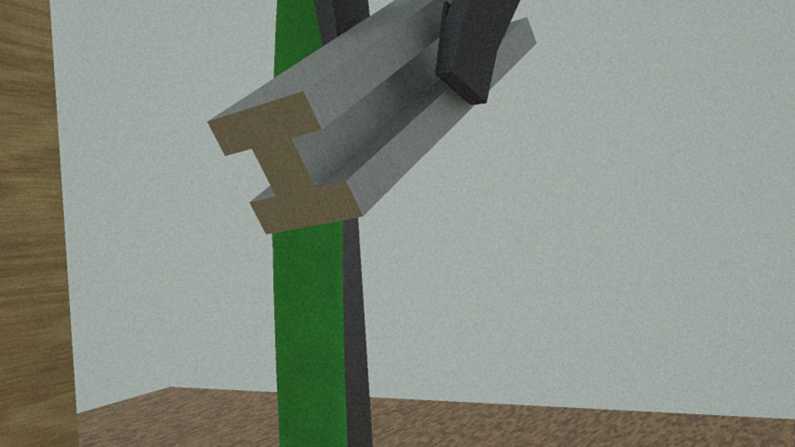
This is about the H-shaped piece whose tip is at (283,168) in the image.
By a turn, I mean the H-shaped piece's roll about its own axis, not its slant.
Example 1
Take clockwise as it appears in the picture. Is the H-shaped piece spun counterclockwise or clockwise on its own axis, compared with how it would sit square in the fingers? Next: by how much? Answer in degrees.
Counterclockwise, 6 degrees
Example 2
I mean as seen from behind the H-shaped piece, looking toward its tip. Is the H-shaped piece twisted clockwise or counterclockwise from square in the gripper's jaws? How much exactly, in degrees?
Clockwise, 6 degrees
